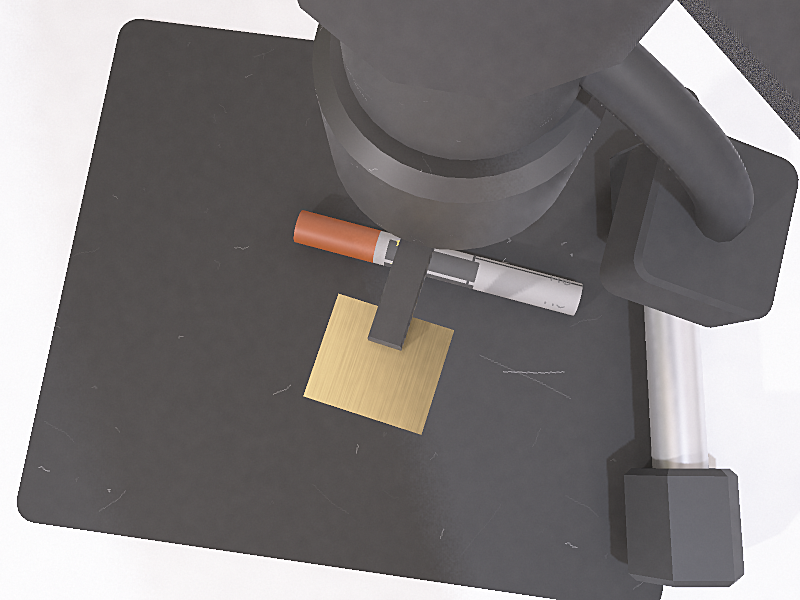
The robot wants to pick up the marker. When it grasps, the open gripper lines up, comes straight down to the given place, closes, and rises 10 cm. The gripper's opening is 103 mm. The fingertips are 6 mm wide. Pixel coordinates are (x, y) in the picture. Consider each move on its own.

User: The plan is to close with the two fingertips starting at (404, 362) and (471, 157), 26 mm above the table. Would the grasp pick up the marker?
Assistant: No

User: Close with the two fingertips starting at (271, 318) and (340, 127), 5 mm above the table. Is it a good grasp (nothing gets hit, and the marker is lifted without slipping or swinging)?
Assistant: Yes.

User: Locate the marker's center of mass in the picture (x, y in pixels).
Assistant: (436, 262)

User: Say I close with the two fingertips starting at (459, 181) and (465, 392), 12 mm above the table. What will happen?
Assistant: It slips out of the fingers as they lift.

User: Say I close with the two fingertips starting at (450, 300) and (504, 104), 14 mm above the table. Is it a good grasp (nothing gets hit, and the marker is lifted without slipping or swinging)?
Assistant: No.
